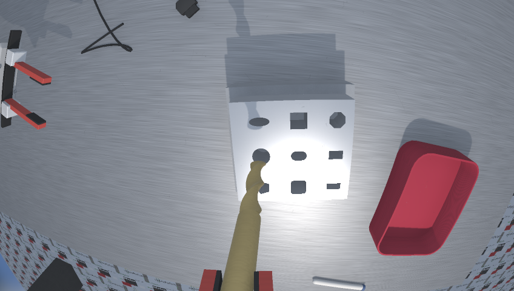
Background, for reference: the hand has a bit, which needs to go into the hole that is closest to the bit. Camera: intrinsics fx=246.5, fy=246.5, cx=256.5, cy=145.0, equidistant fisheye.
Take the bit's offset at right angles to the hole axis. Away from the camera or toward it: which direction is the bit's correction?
Away from the camera.
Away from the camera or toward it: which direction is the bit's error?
Toward the camera.
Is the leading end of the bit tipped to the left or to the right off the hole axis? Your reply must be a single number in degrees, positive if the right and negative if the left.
-1
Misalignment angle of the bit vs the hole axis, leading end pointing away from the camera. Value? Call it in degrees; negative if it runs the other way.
0
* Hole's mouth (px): [261, 156]
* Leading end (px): [258, 164]
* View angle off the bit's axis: 25°
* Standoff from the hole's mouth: 28.7 mm
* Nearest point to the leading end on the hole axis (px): [258, 170]
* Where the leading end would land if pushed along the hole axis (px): [261, 150]
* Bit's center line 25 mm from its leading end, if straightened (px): [255, 178]
